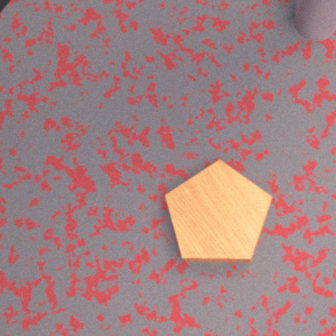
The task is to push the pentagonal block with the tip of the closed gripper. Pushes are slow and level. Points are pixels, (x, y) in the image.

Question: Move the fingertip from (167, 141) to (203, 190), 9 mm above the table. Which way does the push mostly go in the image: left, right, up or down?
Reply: down

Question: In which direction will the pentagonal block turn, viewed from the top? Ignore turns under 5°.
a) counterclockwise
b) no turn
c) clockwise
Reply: b
